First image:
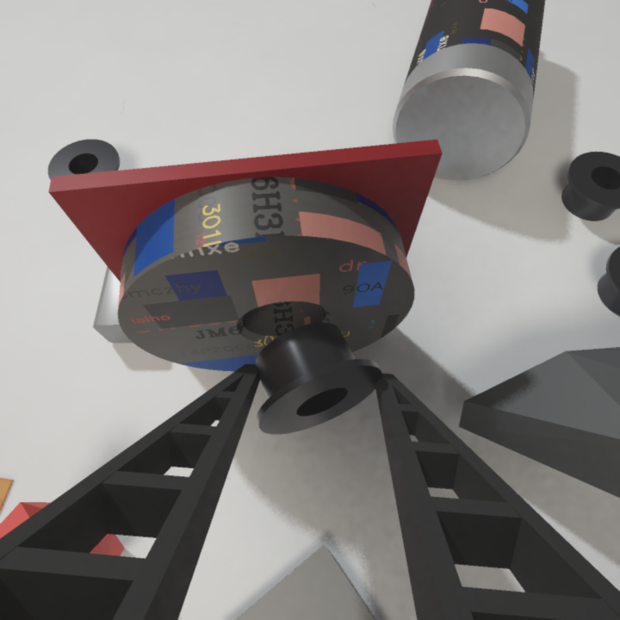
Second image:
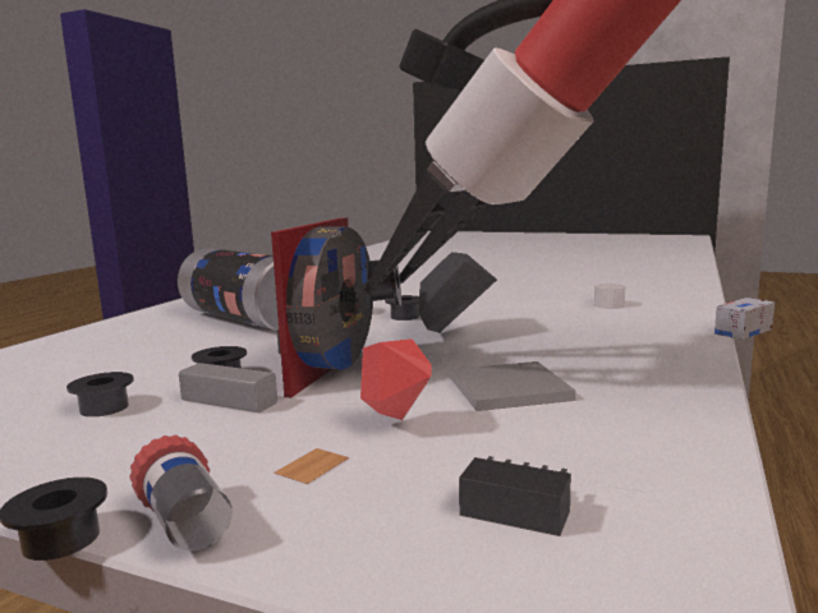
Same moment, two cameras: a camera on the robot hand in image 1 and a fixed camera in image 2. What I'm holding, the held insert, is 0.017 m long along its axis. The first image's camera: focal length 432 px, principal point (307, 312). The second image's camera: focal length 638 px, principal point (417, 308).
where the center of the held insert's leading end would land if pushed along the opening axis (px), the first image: (293, 305)
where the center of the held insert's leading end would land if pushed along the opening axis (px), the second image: (350, 280)
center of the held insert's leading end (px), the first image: (299, 350)
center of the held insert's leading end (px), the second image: (371, 281)
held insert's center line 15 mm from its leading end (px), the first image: (318, 394)
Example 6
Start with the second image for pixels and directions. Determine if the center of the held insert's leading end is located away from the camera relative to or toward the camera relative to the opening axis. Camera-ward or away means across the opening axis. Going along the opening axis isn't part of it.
away
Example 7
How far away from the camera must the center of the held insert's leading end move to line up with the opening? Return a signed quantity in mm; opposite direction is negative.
-0.8
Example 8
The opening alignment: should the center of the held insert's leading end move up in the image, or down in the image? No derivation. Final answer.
down
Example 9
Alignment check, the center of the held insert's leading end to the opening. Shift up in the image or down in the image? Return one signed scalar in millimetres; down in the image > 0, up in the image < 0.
13.6
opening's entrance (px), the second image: (349, 300)
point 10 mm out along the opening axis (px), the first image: (287, 351)
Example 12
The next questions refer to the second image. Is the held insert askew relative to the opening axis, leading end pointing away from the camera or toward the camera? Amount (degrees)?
toward, 14 degrees
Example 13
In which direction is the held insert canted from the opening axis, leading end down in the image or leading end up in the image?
down
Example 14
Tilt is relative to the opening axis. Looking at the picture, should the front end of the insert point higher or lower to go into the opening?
higher
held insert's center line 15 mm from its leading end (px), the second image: (393, 278)
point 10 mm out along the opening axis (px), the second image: (363, 301)
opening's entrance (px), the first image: (285, 324)
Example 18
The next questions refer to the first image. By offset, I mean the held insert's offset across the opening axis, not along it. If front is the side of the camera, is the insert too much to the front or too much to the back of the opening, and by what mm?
Too much to the front, 13.2 mm.
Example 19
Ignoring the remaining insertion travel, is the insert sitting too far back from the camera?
No.
